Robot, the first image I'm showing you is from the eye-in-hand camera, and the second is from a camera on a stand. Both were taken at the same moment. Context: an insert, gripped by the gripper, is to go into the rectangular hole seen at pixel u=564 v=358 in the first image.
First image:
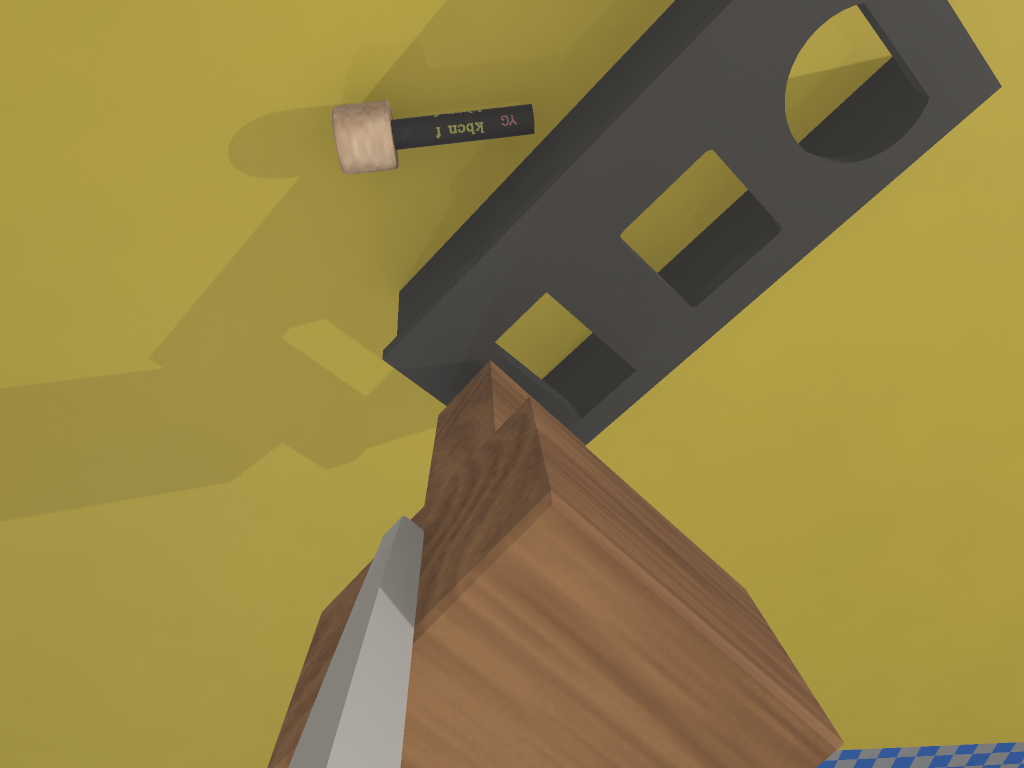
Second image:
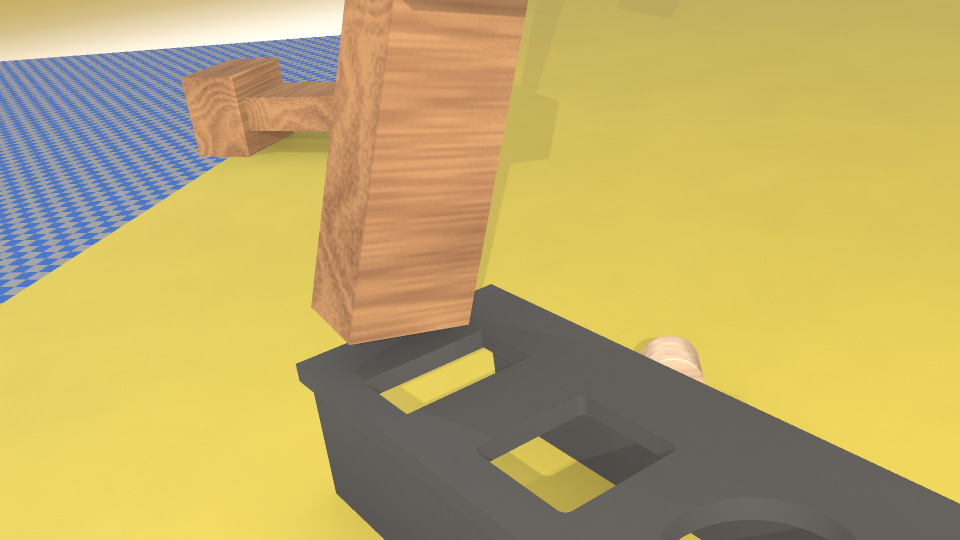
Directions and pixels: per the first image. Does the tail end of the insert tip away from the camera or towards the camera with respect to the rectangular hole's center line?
towards
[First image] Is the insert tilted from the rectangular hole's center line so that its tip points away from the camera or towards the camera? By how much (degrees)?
away, 17°
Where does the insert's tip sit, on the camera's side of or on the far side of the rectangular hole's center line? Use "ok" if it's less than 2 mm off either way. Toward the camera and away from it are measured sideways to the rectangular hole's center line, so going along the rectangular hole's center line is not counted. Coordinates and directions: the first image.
far side
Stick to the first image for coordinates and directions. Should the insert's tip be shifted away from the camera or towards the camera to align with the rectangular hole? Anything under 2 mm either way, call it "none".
towards
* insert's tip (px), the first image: [512, 429]
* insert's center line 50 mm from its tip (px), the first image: [521, 498]
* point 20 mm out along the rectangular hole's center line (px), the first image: [576, 395]
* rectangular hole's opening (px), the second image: [446, 369]
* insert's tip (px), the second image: [390, 315]
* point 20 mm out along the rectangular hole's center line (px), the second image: [435, 300]
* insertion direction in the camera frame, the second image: [0.12, 0.91, 0.40]
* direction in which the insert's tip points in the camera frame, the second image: [-0.17, 0.90, 0.40]
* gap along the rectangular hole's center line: 8.0 mm
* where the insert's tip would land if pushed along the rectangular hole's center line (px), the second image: [395, 341]
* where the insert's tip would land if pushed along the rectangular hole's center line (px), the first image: [509, 414]
